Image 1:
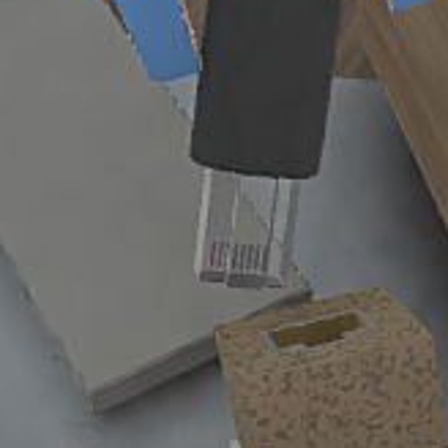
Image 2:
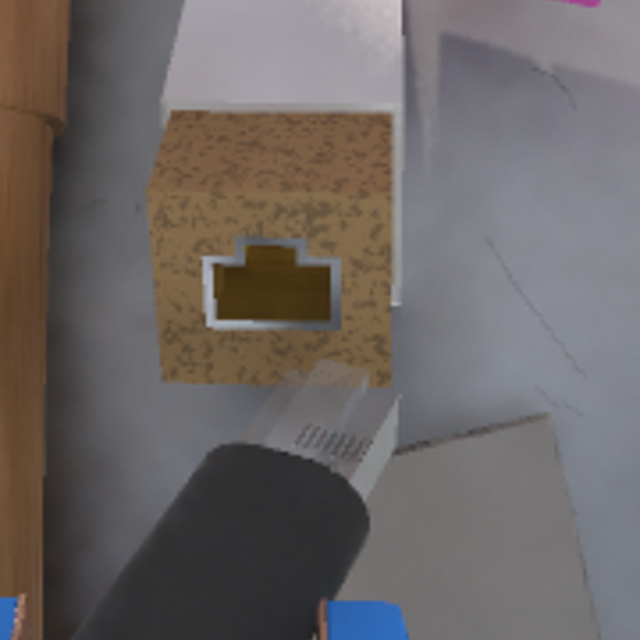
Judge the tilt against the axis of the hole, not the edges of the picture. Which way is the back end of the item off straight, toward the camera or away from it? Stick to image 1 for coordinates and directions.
Away from the camera, by 3.0°.
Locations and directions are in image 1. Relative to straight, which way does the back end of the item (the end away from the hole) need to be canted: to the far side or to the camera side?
Camera side
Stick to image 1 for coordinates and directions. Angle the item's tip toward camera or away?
away
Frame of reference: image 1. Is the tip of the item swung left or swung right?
It's swung left.
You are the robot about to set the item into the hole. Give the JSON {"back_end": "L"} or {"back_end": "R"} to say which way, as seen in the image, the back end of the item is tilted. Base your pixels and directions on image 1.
{"back_end": "R"}
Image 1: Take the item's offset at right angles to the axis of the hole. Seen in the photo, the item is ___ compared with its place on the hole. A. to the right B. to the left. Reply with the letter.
B
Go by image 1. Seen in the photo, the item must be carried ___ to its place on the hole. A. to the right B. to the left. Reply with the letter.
A
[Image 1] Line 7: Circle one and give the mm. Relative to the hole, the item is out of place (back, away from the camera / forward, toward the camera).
Back, away from the camera, 8 mm
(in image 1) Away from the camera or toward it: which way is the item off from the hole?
away
